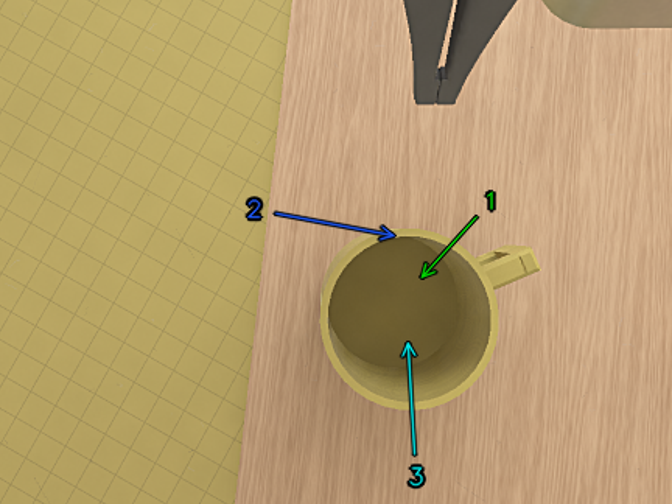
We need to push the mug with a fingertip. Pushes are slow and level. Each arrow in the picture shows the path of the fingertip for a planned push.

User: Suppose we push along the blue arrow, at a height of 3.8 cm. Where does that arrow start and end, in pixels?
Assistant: From [275, 213] to [393, 235]

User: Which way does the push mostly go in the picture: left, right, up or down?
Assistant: right

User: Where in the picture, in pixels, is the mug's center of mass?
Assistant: [408, 302]

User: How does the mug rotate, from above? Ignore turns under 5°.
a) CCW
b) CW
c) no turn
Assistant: b
